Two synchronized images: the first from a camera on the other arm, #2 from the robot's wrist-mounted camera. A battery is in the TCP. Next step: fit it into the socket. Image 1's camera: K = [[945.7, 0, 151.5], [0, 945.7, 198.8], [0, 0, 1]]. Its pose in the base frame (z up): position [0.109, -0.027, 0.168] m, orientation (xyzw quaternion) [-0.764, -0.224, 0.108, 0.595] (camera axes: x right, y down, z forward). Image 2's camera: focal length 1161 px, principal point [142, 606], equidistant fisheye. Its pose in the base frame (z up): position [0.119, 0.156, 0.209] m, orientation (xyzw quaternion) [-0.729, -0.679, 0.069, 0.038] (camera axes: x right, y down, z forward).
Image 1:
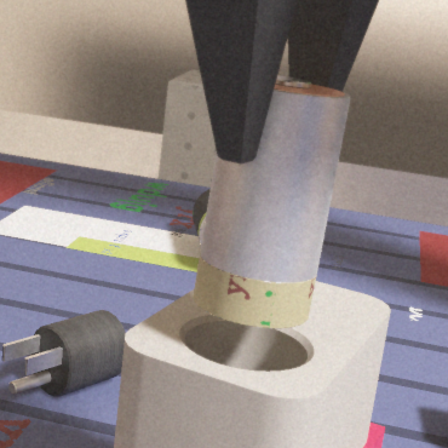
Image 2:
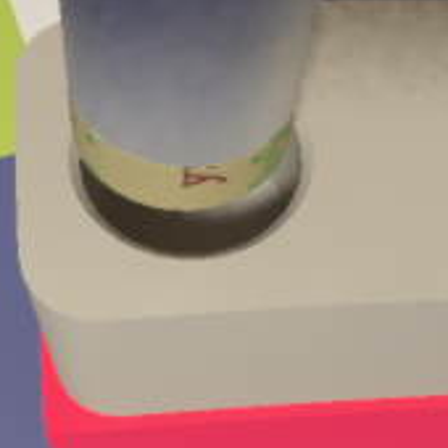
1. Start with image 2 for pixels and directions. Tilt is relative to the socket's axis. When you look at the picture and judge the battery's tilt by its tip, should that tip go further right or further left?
The tip should go further right.
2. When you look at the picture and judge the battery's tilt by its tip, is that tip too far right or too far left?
The tip is too far left.
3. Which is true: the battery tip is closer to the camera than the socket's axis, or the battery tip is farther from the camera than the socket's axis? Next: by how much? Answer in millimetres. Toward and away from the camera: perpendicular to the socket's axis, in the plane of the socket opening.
0 mm
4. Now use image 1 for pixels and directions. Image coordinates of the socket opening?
[246, 340]
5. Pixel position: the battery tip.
[250, 307]
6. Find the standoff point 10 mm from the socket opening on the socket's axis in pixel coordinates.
[252, 299]
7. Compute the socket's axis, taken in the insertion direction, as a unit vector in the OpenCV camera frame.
[-0.10, 0.96, 0.27]
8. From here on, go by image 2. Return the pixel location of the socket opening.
[190, 151]
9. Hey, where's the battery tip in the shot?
[181, 116]
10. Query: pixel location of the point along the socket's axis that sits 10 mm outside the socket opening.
[189, 108]
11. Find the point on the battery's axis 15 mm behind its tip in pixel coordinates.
[185, 44]
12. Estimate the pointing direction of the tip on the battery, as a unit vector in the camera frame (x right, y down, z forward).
[0.00, 0.14, 0.99]
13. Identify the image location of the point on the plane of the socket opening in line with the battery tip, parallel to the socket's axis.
[182, 153]
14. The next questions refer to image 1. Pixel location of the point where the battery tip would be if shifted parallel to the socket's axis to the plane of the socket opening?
[245, 342]
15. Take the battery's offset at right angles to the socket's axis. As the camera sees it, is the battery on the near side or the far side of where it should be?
the near side
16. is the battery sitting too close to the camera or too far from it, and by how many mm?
too close to the camera, 1 mm
